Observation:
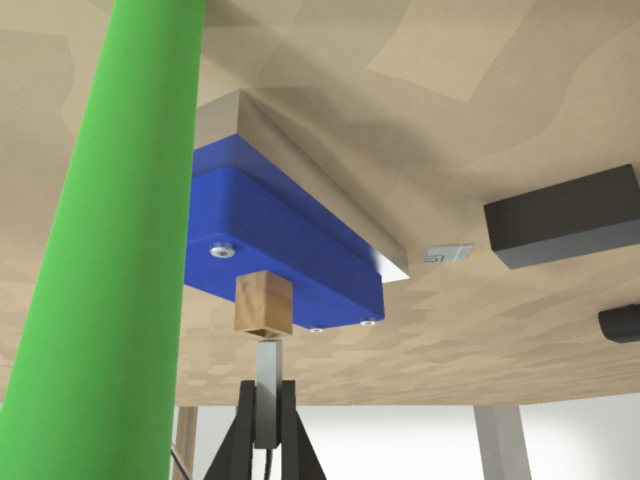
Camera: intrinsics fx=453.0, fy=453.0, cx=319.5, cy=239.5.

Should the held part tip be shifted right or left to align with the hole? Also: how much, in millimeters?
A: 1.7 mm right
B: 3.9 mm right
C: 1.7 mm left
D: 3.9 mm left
C
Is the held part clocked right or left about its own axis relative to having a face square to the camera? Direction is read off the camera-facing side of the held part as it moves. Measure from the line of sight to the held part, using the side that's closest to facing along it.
Left
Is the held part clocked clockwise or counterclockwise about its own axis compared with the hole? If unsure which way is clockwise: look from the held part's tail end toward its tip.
Clockwise
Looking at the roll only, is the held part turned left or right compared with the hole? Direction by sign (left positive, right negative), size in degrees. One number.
-21.8
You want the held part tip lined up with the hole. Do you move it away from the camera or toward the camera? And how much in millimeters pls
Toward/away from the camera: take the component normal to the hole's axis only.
Toward, 3.1 mm
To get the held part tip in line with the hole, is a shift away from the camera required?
No
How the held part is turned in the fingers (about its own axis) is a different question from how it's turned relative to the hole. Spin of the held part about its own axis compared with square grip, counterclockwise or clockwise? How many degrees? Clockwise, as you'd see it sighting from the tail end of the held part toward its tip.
Counterclockwise, 12.0°
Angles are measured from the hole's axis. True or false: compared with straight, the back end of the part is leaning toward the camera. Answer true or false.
false
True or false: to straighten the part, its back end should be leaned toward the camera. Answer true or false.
true
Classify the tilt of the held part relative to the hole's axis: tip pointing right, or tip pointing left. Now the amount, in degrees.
Left, 1.3°
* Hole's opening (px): [263, 333]
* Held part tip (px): [270, 340]
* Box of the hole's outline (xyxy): [244, 328, 282, 337]
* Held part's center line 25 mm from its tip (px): [269, 441]
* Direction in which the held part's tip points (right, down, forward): [-0.01, -0.99, 0.15]
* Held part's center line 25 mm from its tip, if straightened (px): [267, 445]
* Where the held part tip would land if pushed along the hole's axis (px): [270, 335]
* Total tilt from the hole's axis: 14.9°
